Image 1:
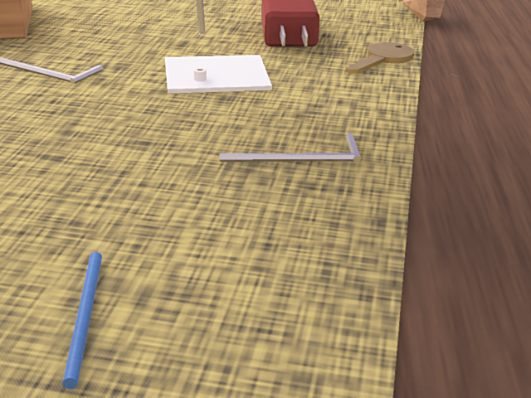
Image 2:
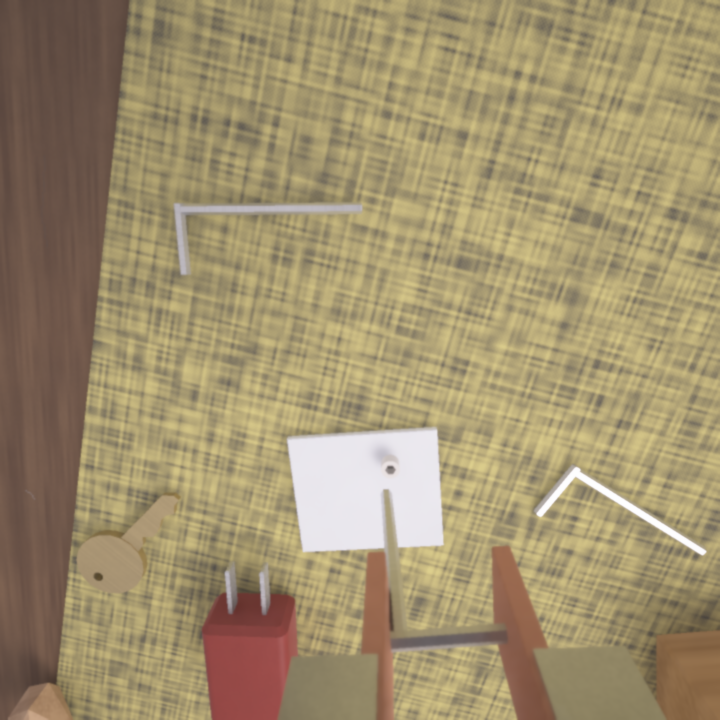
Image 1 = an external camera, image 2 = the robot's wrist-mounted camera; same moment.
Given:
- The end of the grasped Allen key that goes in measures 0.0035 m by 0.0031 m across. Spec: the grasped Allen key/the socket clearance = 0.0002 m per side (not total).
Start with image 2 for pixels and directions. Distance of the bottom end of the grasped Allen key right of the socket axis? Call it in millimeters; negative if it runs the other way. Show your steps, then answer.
Tip at (386, 493), socket at (390, 470)
Gap along the axis ≈ 20.2 mm
Pushed straight in, it lands at (386, 462)
Its miss has a component of 4.0 px left
Scale that way ≈ 2.88 px/mm
Offset = 4.0 / 2.88 = 1.4 mm
Answer: -1.4
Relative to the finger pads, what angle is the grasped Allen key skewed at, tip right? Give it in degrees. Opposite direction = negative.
-3
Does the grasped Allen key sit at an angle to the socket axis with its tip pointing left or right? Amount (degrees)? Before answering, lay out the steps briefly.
Tip at (386, 493)
50 mm back along its center line: (396, 608)
If it were straight, that would be at (385, 616)
The difference has a component of 11.4 px right
At about 4.79 px/mm, that's 11.4 / 4.79 = 2.4 mm
Its rear end leans asin(2.4 / 50) = 3° that way, so its tip points left
Answer: left, 3°
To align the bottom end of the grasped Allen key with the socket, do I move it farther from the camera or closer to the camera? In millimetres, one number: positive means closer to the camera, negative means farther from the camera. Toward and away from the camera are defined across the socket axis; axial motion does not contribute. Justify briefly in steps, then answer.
Image 2: tip at (386, 493), socket at (390, 470)
Image 1: tip at (201, 33), socket at (200, 69)
Let g be the gap along the axis, d the offset away from image 2's camera, and s the offset to the right in image 2
s ≈ -1.4 mm
In image 2 it looks 7.0 mm out along the axis: 0.46 g + 0.89 d + 0.01 s = 7.0
In image 1 it looks 18.0 mm out along the axis: 0.94 g + 0.35 d + 0.01 s = 18.0
Solving: g = 20.1 mm, d = -2.5 mm
Answer: -2.5
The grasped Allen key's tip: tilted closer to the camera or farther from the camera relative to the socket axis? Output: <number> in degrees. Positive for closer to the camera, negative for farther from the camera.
-2
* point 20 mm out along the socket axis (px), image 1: (199, 32)
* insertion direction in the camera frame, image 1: [-0.02, 0.87, 0.50]
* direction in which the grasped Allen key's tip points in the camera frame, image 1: [0.02, 0.84, 0.54]
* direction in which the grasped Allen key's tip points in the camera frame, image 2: [0.00, -0.22, 0.98]
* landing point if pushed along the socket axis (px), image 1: (202, 71)
